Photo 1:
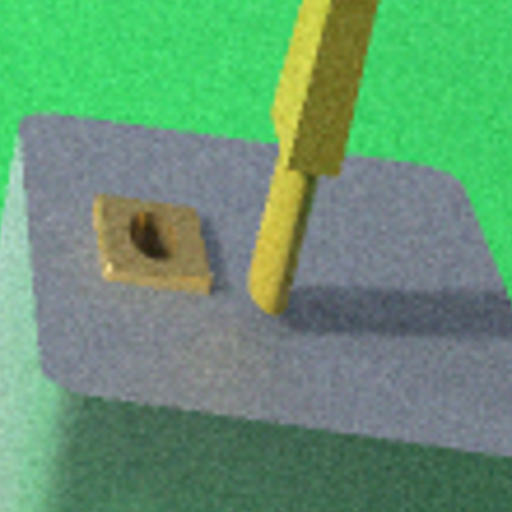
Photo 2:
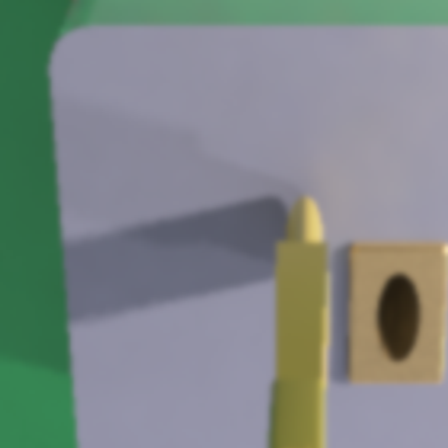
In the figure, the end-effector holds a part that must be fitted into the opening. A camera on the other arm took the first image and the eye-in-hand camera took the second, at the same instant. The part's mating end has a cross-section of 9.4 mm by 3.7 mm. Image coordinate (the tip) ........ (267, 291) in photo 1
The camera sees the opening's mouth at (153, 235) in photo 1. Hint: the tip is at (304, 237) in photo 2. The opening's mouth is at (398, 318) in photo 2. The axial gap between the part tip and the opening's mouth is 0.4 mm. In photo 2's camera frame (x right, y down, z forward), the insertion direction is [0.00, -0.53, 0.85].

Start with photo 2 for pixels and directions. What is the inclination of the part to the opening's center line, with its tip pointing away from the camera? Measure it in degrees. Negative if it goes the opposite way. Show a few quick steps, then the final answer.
If it were straight, the part would be seen about 23° from end-on
It's seen about 22° from end-on
Its rear end leans 23 - 22 = 1° toward the camera, so its tip points away from the camera
So: 1
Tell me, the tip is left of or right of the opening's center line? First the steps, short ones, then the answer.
Tip at (304, 237), opening at (398, 318)
Gap along the axis ≈ 0.4 mm
Pushed straight in, it lands at (304, 236)
Its miss has a component of 87.6 px left
Scale that way ≈ 9.62 px/mm
Offset = 87.6 / 9.62 = 9.1 mm
So: Left
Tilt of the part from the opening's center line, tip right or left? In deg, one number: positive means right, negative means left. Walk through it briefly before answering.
Tip at (304, 237)
30 mm back along its center line: (300, 365)
If it were straight, that would be at (306, 371)
The difference has a component of 5.9 px left
At about 11.44 px/mm, that's 5.9 / 11.44 = 0.5 mm
Its rear end leans asin(0.5 / 30) = 1° that way, so its tip points right
So: 1
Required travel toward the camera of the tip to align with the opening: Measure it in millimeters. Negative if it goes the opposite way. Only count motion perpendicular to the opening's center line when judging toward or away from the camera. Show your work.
Photo 2: tip at (304, 237), opening at (398, 318)
Photo 1: tip at (267, 291), opening at (153, 235)
Let g be the gap along the axis, d the offset away from photo 2's camera, and s the offset to the right in photo 2
s ≈ -9.1 mm
In photo 2 it looks -9.4 mm out along the axis: 0.43 g + 0.9 d + 0.05 s = -9.4
In photo 1 it looks -2.9 mm out along the axis: 0.9 g + 0.43 d - 0.11 s = -2.9
Solving: g = 0.5 mm, d = -10.2 mm
So: -10.2
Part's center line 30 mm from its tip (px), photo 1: (337, 11)
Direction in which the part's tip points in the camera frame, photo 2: [0.02, -0.51, 0.86]
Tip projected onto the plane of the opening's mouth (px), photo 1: (266, 295)
